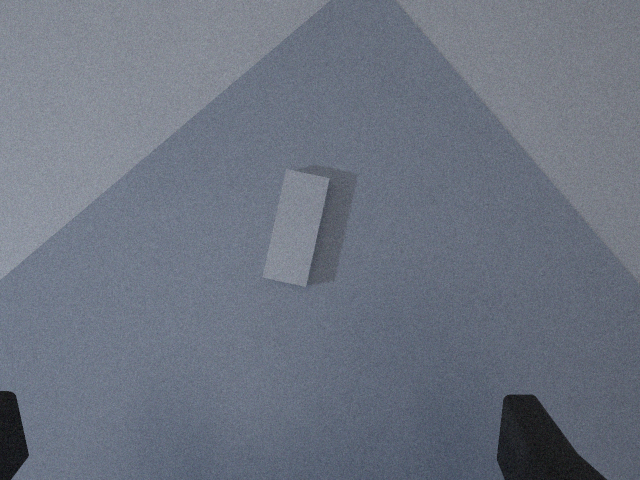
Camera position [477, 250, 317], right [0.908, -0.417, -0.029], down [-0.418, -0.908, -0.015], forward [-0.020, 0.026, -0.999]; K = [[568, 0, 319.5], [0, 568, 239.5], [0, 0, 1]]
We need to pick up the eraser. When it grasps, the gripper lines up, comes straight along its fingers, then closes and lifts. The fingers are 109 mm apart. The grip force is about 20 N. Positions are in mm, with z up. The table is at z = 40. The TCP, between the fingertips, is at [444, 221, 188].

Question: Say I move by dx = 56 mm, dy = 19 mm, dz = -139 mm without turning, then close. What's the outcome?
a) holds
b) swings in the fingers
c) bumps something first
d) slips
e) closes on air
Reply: c
